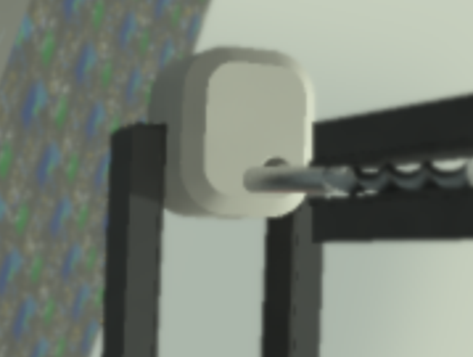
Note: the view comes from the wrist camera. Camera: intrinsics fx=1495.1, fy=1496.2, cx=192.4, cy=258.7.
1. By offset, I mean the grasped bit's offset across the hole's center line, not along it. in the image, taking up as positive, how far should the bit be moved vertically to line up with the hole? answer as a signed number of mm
+0.6 mm
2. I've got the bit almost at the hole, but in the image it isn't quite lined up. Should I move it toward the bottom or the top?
top
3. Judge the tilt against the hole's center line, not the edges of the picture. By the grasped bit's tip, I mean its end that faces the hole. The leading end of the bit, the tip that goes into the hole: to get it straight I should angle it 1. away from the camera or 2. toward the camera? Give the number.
2
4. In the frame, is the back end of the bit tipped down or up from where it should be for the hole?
down
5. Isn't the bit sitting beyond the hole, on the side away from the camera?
No
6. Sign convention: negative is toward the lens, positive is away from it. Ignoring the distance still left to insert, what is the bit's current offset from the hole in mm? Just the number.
-5.4
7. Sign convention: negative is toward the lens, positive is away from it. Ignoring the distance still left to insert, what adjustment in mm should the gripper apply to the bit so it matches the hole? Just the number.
5.4
